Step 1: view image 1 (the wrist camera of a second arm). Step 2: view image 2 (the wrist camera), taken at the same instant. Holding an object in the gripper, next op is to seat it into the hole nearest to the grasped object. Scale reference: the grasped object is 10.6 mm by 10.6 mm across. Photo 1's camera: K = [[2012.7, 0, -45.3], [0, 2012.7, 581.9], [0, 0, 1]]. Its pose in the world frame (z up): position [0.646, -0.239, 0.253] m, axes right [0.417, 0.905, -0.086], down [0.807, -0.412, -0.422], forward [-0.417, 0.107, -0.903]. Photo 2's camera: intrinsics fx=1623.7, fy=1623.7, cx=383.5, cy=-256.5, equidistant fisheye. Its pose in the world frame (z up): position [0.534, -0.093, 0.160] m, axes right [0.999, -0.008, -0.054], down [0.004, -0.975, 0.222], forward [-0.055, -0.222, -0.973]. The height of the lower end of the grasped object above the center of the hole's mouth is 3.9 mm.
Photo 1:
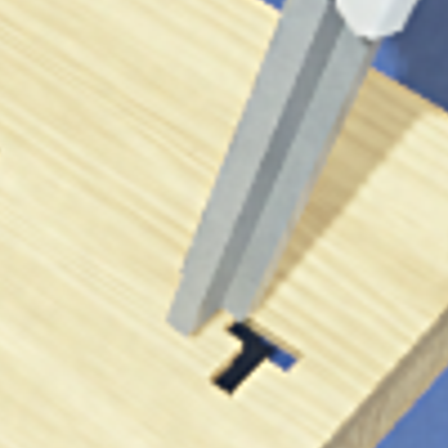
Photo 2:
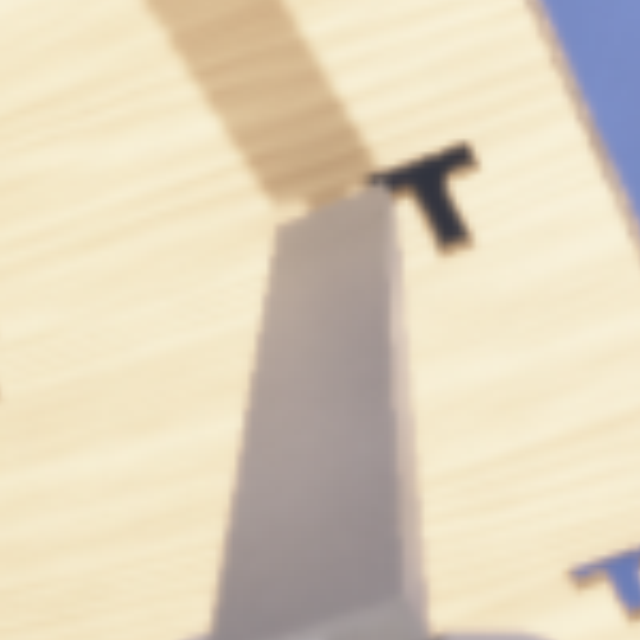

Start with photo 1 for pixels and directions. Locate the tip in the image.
(199, 309)
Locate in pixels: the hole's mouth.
(245, 360)
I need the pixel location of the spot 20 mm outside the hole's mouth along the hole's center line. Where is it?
(252, 272)
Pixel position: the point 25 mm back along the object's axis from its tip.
(250, 189)
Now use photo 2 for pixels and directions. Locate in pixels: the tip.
(353, 252)
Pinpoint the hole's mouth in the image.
(436, 206)
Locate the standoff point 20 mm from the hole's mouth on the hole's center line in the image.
(429, 325)
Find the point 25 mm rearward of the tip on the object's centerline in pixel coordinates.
(351, 358)
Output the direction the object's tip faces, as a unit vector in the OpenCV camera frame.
[-0.01, -0.02, 1.00]
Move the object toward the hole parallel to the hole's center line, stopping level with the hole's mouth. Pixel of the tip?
(356, 231)
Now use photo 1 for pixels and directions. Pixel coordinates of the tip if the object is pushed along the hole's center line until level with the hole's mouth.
(199, 325)
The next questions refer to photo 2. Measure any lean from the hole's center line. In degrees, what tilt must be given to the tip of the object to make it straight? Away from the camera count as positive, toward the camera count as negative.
-12°
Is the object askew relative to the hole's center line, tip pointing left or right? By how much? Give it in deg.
3° left
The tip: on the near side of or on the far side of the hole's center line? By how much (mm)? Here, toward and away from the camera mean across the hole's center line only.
3 mm to the far side
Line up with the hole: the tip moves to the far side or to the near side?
near side
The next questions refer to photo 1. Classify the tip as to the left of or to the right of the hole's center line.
left
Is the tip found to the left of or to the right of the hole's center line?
left
